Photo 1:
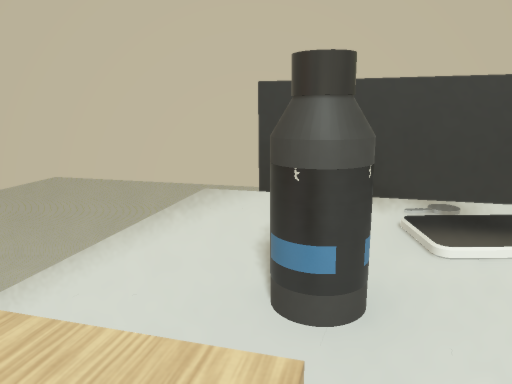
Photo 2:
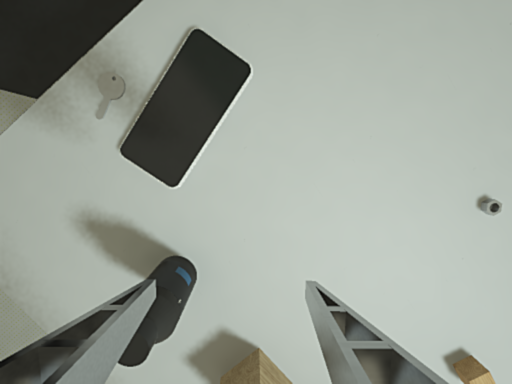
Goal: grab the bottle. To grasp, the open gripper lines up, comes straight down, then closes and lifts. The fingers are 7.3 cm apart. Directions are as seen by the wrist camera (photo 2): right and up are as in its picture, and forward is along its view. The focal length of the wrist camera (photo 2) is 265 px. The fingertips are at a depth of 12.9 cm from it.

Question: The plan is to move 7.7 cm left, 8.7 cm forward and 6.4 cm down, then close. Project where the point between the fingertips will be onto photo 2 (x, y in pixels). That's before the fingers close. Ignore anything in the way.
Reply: (146, 328)

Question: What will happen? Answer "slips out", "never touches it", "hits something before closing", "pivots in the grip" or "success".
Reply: success

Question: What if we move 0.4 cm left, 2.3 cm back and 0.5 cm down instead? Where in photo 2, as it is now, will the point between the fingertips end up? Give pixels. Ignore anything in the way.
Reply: (216, 322)

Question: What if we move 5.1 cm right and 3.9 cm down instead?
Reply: (334, 367)

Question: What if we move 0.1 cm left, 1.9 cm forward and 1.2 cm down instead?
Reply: (232, 296)
